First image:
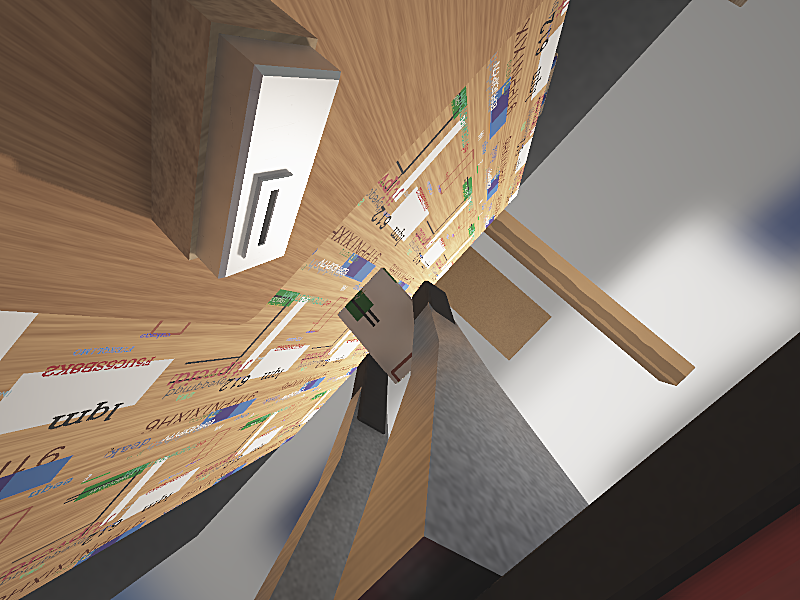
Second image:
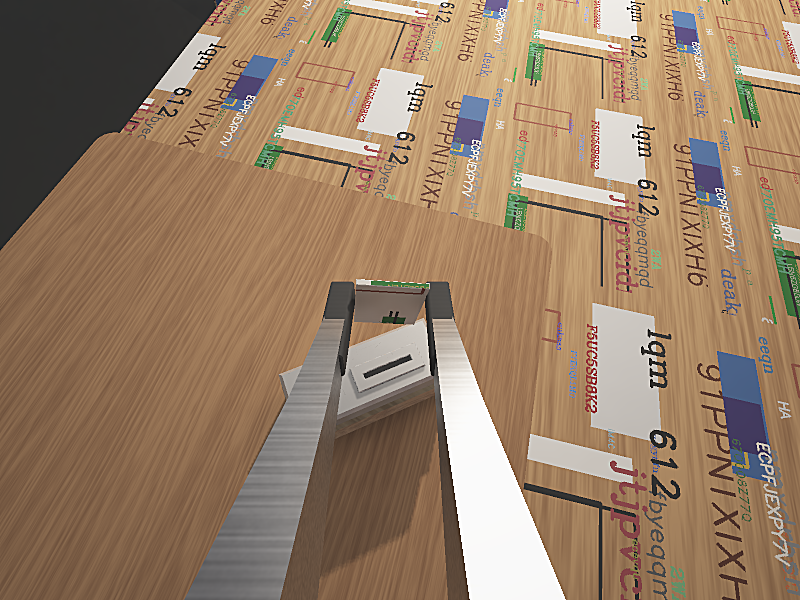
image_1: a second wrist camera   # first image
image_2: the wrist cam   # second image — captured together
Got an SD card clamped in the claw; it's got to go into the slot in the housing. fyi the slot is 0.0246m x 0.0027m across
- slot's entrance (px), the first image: (267, 219)
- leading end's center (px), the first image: (359, 291)
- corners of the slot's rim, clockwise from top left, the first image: (271, 191), (278, 190), (264, 243), (258, 245)
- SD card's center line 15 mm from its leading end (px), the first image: (387, 323)
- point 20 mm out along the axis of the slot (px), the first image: (305, 256)
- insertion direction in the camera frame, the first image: [-0.71, -0.68, 0.20]
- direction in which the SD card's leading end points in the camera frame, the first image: [-0.65, -0.74, 0.17]
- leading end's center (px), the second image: (384, 321)
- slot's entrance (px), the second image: (387, 366)
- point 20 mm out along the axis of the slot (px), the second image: (388, 354)
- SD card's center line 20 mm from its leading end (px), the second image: (389, 299)
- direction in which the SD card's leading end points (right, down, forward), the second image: [-0.13, 0.42, 0.90]
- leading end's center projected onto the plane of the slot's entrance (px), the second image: (384, 352)
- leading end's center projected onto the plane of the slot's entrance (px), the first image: (283, 217)
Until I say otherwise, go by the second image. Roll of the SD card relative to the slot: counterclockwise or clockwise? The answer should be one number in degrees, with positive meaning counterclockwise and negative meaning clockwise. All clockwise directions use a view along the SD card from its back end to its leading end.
-23.5
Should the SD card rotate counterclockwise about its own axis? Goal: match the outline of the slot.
yes
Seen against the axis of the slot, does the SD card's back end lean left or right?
right
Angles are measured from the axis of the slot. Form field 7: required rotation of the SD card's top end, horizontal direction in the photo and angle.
Left, 5.1°
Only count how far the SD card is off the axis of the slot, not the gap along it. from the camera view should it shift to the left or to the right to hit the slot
to the right
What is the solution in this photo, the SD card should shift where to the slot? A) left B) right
B
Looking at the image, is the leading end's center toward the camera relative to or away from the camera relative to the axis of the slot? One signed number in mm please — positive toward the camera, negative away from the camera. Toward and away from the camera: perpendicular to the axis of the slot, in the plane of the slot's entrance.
-7
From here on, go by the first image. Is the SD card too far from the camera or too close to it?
Too far from the camera, by 6 mm.
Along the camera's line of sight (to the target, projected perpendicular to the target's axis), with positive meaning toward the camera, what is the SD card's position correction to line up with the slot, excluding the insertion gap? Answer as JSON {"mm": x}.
{"mm": 6}
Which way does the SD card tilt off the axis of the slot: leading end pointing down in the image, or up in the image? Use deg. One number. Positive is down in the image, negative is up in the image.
-4.7
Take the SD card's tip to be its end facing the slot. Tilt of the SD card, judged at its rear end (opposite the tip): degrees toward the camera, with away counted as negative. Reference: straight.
-1.9°
